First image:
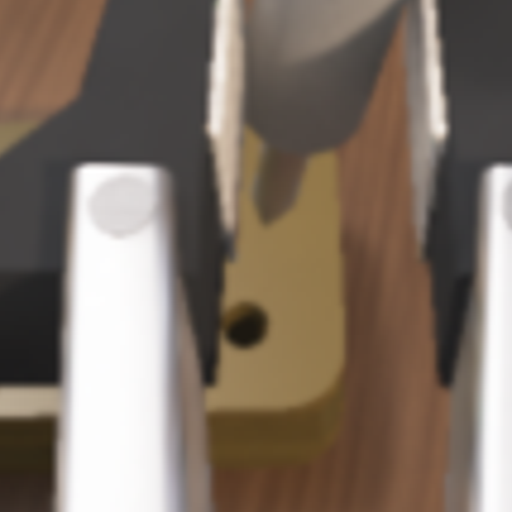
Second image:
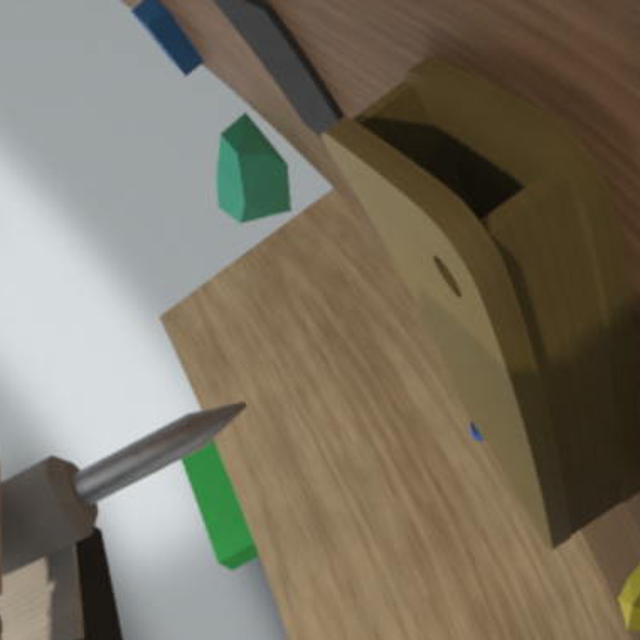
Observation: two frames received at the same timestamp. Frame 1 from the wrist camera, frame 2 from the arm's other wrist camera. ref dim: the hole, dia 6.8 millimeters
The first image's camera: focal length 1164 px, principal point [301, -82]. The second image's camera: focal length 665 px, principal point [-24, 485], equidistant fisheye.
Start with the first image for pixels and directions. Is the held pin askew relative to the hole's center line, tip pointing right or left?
left
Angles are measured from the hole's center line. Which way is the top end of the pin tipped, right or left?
It's tipped right.
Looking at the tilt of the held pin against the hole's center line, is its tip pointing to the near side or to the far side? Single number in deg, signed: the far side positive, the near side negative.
+4
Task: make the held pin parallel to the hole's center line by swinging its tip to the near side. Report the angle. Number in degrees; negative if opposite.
+4
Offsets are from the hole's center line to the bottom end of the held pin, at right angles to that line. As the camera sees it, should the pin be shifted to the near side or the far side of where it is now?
the far side
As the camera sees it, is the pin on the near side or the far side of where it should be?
the near side
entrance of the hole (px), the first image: [245, 325]
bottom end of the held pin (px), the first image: [265, 225]
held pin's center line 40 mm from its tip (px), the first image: [319, 30]
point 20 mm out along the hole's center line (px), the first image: [236, 258]
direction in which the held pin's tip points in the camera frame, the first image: [-0.15, 0.64, 0.75]
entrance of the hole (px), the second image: [447, 276]
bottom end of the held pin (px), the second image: [245, 404]
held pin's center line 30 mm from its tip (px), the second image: [63, 499]
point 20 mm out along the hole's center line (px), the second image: [335, 353]
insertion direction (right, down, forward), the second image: [0.68, -0.49, -0.54]
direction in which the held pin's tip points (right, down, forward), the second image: [0.79, -0.44, -0.42]
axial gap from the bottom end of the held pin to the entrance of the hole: 34 mm
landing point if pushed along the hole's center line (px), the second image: [448, 265]
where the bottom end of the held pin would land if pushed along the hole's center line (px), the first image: [275, 345]
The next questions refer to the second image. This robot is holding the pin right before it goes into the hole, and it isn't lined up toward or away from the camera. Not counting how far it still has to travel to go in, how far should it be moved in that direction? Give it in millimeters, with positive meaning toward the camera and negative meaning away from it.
-5 mm
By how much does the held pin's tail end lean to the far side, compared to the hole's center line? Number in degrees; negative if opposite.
-8
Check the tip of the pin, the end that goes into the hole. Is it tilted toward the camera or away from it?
Away from it
